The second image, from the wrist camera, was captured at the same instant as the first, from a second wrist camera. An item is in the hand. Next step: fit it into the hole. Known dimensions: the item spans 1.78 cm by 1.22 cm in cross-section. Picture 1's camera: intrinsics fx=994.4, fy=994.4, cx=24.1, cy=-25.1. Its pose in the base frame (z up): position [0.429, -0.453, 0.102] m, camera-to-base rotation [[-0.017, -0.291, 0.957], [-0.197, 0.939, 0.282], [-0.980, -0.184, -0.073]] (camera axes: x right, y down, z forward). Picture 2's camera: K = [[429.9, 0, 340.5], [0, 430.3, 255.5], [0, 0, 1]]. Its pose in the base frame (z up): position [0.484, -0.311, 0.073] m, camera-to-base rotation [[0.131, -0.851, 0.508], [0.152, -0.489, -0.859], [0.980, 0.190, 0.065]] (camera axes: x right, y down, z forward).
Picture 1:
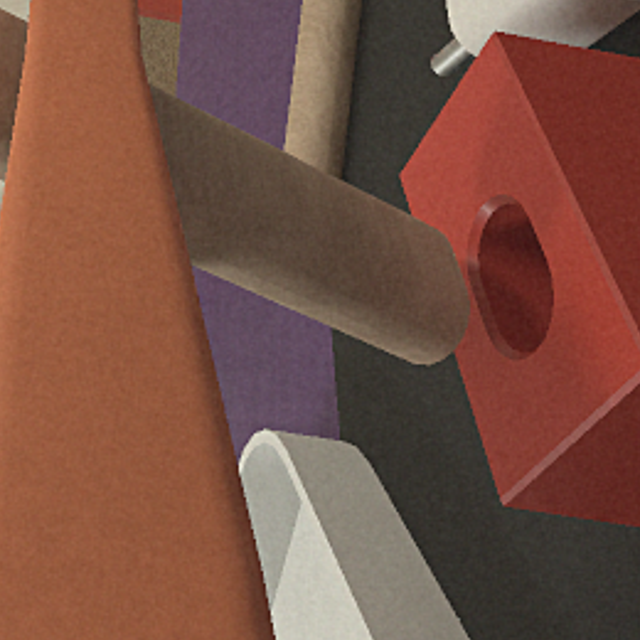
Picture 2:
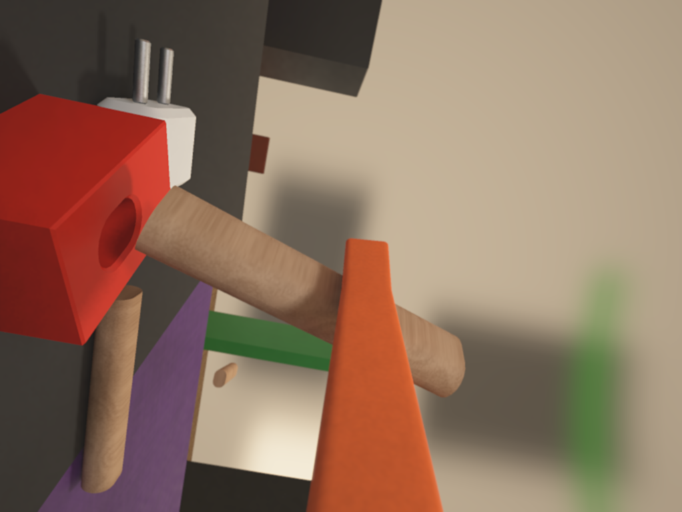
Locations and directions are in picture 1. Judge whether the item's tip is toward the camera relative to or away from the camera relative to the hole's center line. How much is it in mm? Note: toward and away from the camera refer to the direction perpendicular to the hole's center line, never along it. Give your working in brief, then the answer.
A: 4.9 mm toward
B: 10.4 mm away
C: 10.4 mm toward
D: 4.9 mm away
Picture 1: tip at [421, 292], hole at [506, 274]
Picture 2: tip at [156, 216], hole at [122, 233]
Let g be the gap along the axis, d the offset away from picture 1's camera, and s the offset downward in picture 1
s ≈ 3.8 mm
In picture 1 it looks 9.2 mm out along the axis: 0.85 g + 0.52 d - 0.01 s = 9.2
In picture 2 it looks -4.8 mm across the axis (down is positive): -1.0 d + 0.02 s = -4.8
Solving: g = 7.9 mm, d = 4.9 mm
So: D
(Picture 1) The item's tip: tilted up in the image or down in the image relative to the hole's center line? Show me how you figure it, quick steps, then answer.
Tip at [421, 292]
50 mm back along its center line: [82, 131]
If it were straight, that would be at [19, 224]
The difference has a component of 98.0 px up in the image
At about 9.05 px/mm, that's 98.0 / 9.05 = 10.8 mm
Its rear end leans asin(10.8 / 50) = 12° that way, so its tip points down in the image
So: Down
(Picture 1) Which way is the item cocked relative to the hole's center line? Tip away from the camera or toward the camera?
Away
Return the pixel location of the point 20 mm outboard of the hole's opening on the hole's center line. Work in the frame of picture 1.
[345, 246]
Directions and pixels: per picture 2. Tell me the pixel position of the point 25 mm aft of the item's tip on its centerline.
[260, 270]
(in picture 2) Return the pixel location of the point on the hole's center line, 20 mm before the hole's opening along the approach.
[212, 250]
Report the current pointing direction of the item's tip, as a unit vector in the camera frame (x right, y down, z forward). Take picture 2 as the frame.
[-0.84, -0.46, -0.27]
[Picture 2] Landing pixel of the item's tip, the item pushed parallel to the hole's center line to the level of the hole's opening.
[118, 209]
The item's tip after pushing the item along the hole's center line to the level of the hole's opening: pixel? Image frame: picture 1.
[482, 302]
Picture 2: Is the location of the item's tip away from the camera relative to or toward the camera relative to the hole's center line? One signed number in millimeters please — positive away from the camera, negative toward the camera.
-3.8
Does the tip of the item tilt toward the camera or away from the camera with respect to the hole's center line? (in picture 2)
Toward
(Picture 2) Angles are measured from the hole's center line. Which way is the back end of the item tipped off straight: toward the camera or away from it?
The back end is tipped away from the camera.
